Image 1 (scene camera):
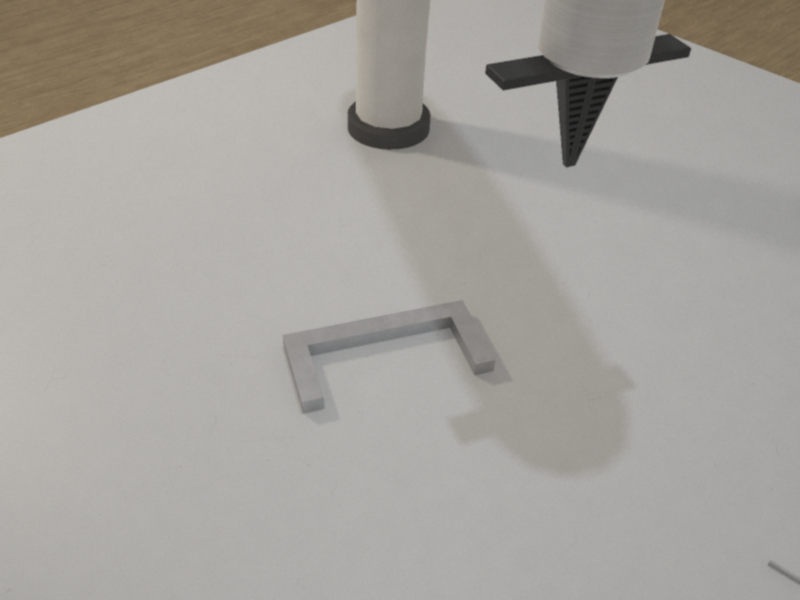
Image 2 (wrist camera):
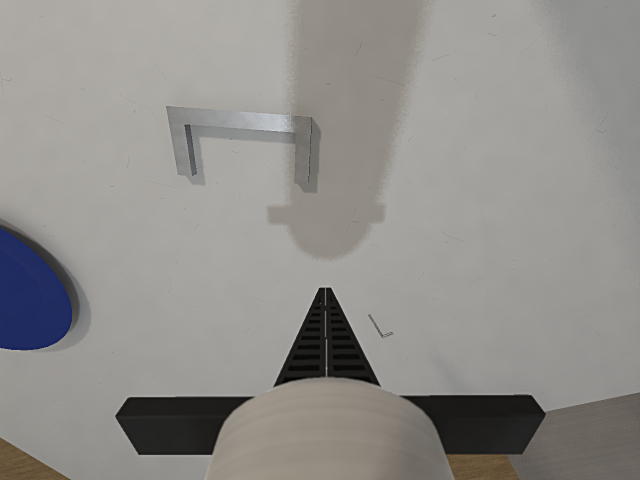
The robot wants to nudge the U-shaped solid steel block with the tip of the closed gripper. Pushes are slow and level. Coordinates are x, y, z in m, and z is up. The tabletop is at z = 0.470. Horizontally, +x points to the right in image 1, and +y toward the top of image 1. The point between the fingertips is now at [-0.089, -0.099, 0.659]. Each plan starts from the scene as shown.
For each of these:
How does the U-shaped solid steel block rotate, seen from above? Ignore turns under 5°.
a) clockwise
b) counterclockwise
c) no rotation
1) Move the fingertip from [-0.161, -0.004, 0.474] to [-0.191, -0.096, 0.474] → a
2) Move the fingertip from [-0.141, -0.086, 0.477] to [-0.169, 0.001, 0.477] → b
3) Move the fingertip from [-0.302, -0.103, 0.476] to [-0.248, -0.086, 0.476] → c
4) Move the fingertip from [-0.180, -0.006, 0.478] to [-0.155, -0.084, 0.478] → a
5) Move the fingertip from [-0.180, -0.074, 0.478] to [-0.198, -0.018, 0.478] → b
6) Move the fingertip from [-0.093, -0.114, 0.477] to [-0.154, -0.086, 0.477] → c
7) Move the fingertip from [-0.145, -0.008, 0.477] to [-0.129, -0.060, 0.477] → a
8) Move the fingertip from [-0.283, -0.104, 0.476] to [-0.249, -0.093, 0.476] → c
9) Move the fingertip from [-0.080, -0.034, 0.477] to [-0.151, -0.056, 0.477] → c
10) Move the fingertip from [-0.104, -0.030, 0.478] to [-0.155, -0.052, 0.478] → c
